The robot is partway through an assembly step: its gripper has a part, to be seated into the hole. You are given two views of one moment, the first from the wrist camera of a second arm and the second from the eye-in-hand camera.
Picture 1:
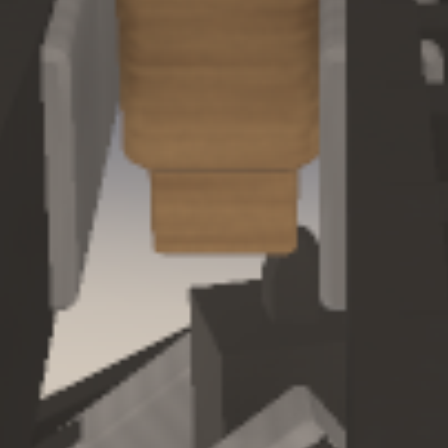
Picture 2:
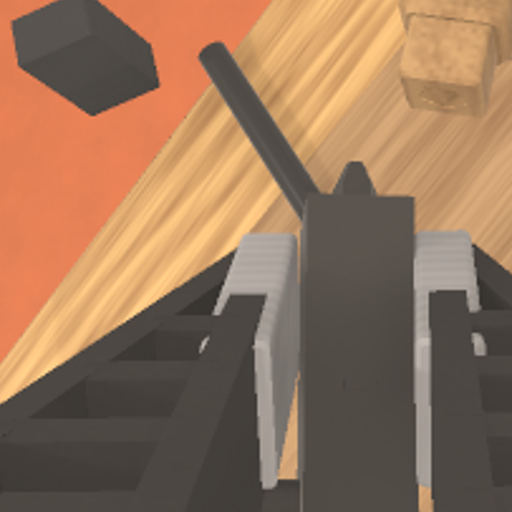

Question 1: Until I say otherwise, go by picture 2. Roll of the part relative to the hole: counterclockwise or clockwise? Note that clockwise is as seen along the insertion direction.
clockwise

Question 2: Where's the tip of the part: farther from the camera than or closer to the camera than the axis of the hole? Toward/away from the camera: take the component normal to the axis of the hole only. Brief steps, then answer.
Picture 2: tip at (355, 164), hole at (442, 97)
Picture 1: tip at (295, 230), hole at (227, 216)
Let g be the gap along the axis, d the offset away from picture 2's camera, and s the offset to the right in picture 2
s ≈ -7.2 mm
In picture 2 it looks 8.7 mm out along the axis: 0.92 g + 0.38 d + 0.01 s = 8.7
In picture 1 it looks 4.5 mm across the axis (right is positive): 0.99 d + 0.16 s = 4.5
Solving: g = 7.2 mm, d = 5.7 mm
Answer: farther

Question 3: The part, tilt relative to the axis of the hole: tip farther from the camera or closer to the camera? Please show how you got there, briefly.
If it were straight, the part would be seen about 71° from end-on
It's seen about 69° from end-on
Its rear end leans 71 - 69 = 2° closer to the camera, so its tip points farther from the camera
Answer: farther

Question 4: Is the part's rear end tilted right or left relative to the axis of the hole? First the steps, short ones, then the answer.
Tip at (355, 164)
30 mm back along its center line: (355, 450)
If it were straight, that would be at (287, 444)
The difference has a component of 66.9 px right
At about 10.2 px/mm, that's 66.9 / 10.2 = 6.6 mm
Its rear end leans asin(6.6 / 30) = 13° that way, so its tip points left
Answer: right
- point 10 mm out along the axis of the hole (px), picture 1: (230, 345)
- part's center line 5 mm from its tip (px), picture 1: (296, 300)
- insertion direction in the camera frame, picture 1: [0.00, -0.89, -0.45]
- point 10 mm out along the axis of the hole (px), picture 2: (421, 187)
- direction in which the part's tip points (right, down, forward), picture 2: [-0.01, -0.95, 0.32]
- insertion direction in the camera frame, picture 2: [0.21, -0.93, 0.30]
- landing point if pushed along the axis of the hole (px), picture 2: (370, 102)
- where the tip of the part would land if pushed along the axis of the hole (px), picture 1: (294, 140)

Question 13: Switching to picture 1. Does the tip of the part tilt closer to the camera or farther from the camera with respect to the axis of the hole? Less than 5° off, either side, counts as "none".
farther

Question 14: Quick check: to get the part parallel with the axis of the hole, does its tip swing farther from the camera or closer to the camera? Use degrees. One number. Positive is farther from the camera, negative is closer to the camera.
-13
